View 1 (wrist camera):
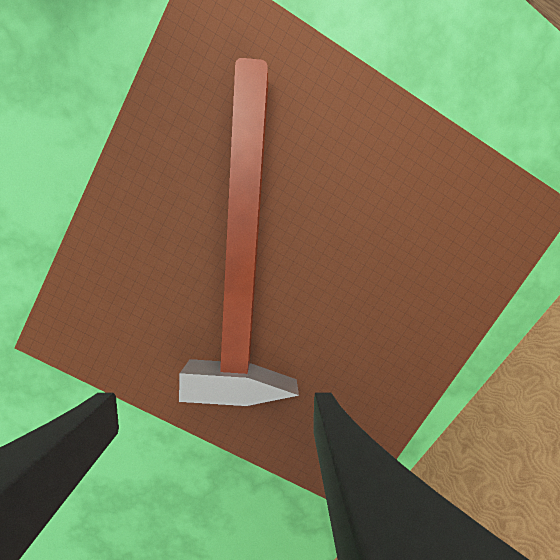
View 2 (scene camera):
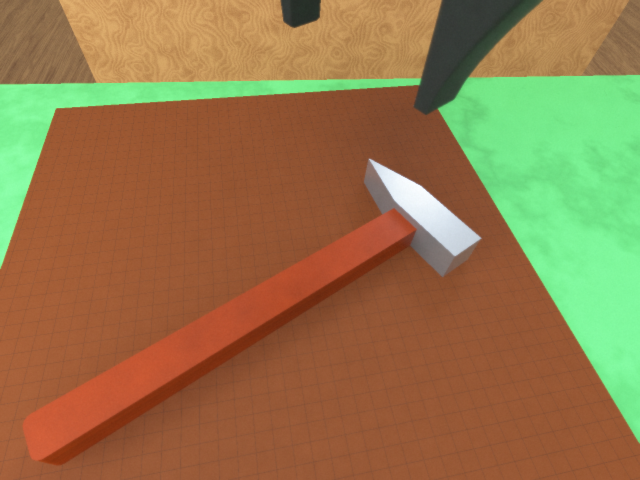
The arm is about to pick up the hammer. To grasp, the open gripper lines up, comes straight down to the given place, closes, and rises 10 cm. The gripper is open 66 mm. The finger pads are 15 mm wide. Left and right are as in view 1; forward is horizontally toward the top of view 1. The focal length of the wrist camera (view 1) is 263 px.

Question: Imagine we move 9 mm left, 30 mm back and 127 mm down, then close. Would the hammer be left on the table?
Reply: No
